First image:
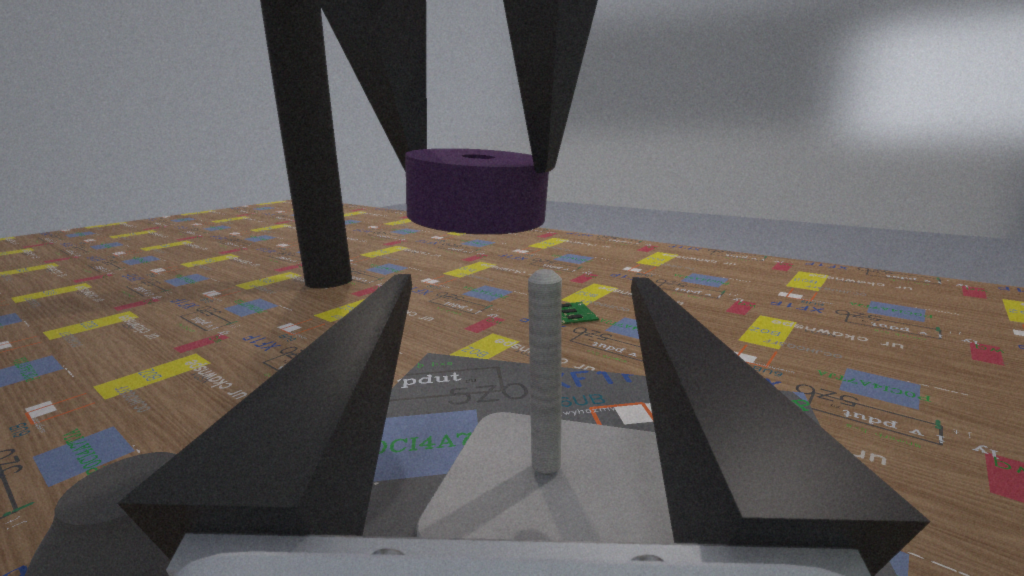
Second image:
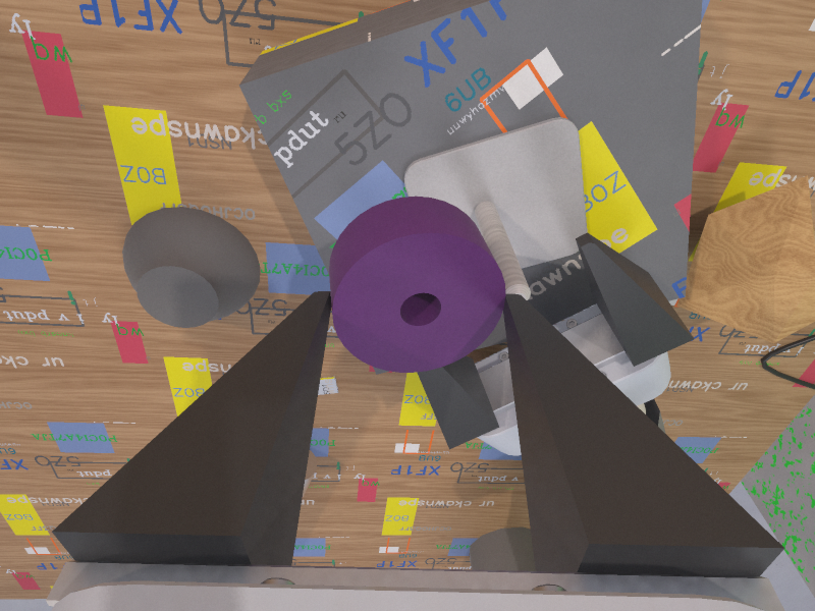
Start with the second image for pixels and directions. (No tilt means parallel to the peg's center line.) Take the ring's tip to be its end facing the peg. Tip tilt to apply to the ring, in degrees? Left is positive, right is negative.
-6°
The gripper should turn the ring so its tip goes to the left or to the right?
So the tip goes to the right.
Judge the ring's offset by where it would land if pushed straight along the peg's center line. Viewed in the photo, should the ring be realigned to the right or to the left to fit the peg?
Right
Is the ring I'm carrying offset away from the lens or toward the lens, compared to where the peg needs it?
It's offset toward the lens.
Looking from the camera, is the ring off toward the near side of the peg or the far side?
Near side
